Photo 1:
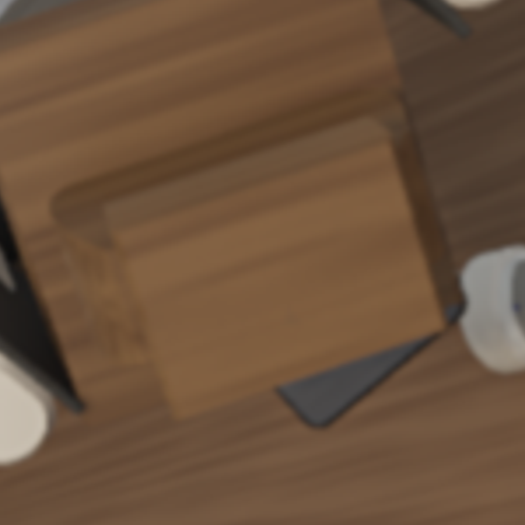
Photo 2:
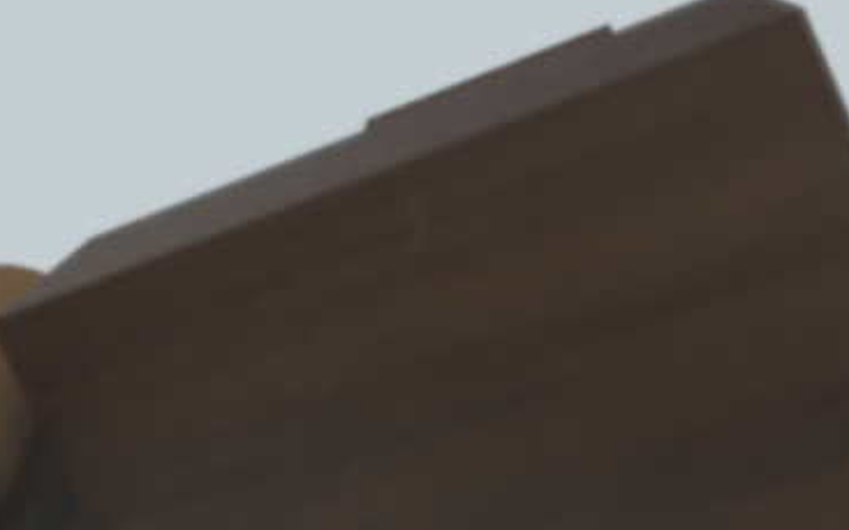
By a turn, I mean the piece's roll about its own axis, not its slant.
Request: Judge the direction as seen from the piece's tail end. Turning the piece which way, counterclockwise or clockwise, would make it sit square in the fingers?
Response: clockwise
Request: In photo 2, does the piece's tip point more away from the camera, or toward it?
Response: away
